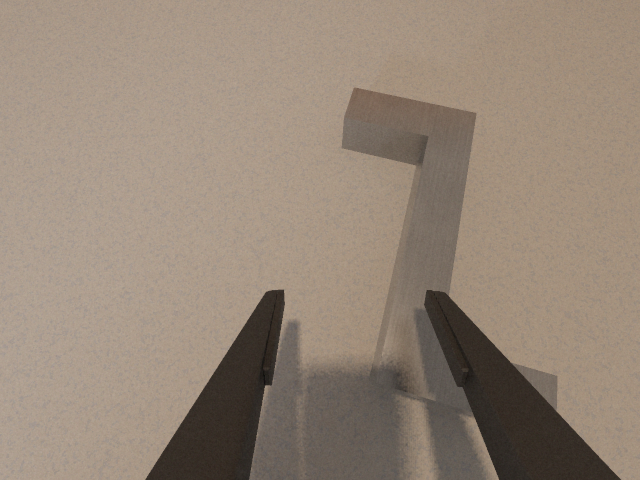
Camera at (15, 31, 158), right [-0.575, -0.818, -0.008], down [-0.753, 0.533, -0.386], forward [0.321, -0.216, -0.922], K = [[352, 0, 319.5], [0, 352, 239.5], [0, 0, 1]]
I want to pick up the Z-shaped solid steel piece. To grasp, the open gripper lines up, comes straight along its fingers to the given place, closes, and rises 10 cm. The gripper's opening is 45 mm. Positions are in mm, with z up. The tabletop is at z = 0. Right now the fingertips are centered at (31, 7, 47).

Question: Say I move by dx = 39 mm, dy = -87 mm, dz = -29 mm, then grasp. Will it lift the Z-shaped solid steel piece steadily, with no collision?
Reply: No.
